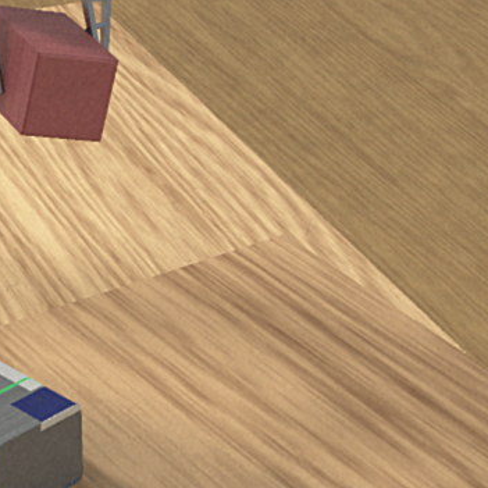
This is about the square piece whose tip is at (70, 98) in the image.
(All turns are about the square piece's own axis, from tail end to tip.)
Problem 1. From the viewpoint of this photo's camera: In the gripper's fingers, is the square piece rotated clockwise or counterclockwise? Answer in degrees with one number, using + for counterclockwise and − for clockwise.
-15
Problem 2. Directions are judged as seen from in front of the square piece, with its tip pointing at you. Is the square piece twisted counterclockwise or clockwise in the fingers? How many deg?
15 degrees clockwise
